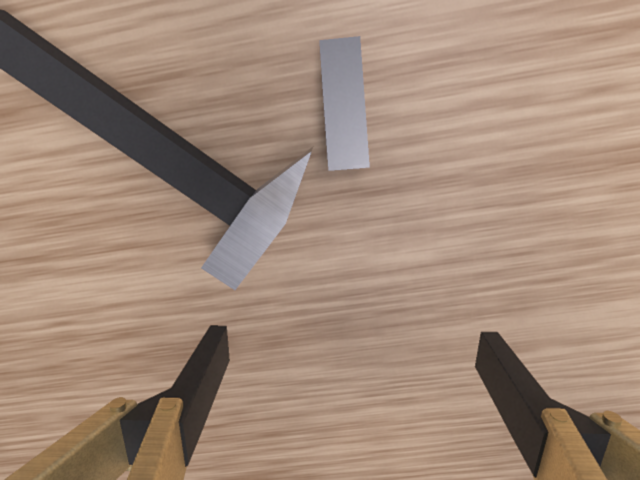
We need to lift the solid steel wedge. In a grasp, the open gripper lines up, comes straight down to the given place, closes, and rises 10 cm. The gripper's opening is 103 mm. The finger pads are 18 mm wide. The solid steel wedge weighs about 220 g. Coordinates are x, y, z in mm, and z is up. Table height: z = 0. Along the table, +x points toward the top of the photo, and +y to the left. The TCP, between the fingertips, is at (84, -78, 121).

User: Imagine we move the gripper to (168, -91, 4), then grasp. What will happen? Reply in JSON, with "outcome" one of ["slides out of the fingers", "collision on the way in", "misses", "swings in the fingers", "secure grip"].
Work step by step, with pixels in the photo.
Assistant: Open fingertips: (286, 118) and (452, 120)
Their height above the table: 4 mm
Way in: clear.
The fingers overlap it by 20 mm from their tips.
Width at the pads: 23 mm
Once gripped, the pads press on it head-on.
Weight: about 220 g
Center of mass: (345, 120), 0 mm horizontally from the middle of where it's gripped
The pads can hold that.
Answer: {"outcome": "secure grip"}

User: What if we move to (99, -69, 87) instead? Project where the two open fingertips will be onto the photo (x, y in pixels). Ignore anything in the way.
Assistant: (225, 276) and (438, 280)

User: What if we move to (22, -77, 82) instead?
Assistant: (253, 395) and (437, 400)

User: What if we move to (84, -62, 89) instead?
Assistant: (212, 304) and (421, 309)

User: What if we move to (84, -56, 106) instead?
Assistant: (189, 323) and (417, 329)
